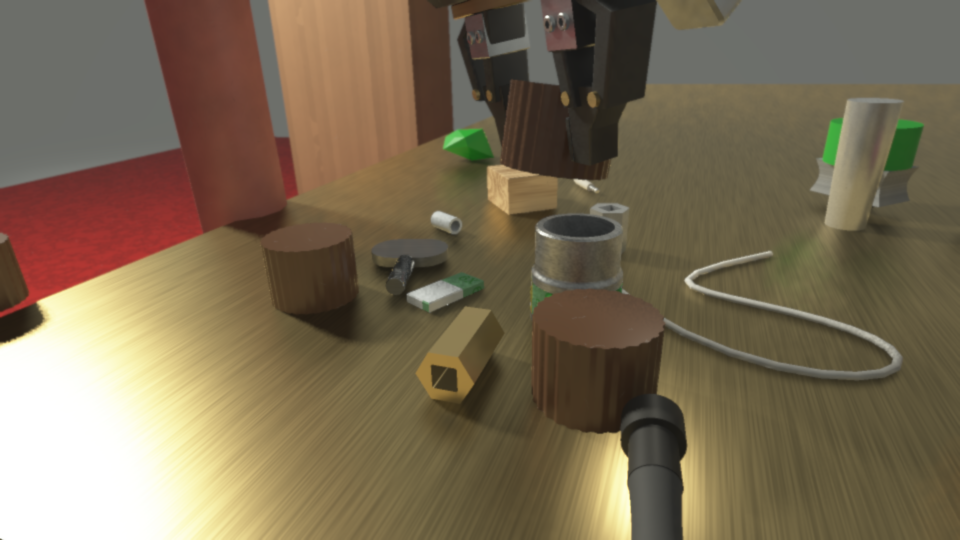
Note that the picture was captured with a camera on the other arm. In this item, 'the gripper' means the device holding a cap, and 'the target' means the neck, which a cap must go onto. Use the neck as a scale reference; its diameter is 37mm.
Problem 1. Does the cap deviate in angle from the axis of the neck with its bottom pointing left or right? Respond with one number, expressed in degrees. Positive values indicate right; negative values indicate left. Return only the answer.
-8
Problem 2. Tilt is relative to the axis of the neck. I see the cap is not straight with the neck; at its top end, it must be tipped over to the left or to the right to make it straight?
It must be tipped to the left.
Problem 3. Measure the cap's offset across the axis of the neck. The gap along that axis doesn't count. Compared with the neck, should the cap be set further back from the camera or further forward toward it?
Further back
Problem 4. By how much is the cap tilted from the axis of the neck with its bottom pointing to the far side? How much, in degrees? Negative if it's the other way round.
-5
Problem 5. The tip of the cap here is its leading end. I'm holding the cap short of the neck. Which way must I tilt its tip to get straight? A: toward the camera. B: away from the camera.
B
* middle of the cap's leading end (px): (553, 169)
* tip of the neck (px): (578, 225)
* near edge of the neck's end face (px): (579, 239)
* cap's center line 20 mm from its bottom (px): (561, 118)
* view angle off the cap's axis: 83 degrees
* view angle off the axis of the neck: 72 degrees
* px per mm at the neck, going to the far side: 0.7
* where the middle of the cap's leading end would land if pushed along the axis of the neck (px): (551, 228)
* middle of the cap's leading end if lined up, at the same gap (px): (581, 166)
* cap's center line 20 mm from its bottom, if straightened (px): (554, 118)
